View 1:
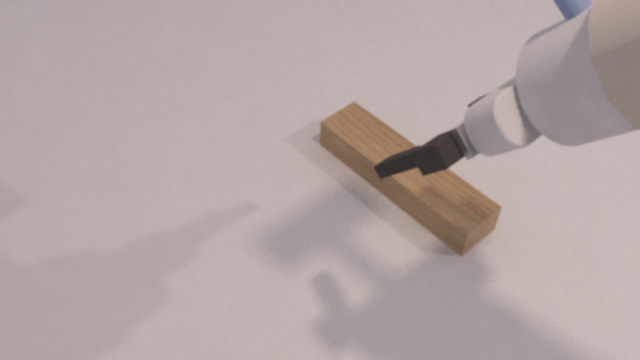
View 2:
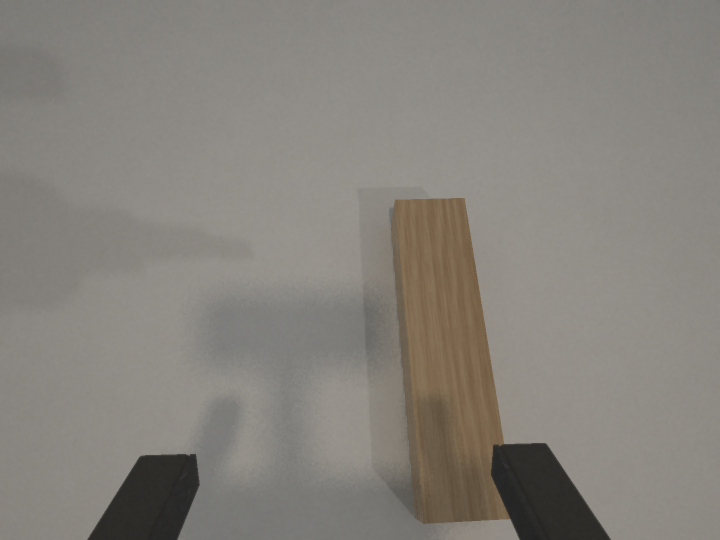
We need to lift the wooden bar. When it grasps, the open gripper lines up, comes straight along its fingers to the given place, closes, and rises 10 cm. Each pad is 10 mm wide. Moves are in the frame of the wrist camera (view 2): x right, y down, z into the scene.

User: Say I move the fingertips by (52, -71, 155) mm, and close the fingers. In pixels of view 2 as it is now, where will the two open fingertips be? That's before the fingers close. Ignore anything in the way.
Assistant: (376, 237) and (504, 235)

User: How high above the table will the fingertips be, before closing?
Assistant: 34 mm

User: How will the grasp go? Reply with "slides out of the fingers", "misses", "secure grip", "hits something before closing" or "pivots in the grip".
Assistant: misses

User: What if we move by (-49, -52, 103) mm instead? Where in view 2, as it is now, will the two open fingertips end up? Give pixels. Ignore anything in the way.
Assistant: (171, 268) and (331, 266)

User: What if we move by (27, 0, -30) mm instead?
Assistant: (284, 535) and (670, 521)

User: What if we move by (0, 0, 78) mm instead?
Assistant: (261, 390) and (440, 385)

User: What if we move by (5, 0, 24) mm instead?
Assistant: (242, 435) and (486, 427)

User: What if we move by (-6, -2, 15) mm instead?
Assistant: (197, 440) and (457, 432)

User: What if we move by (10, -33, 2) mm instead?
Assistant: (240, 340) and (527, 333)

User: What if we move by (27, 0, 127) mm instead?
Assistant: (331, 366) and (473, 363)
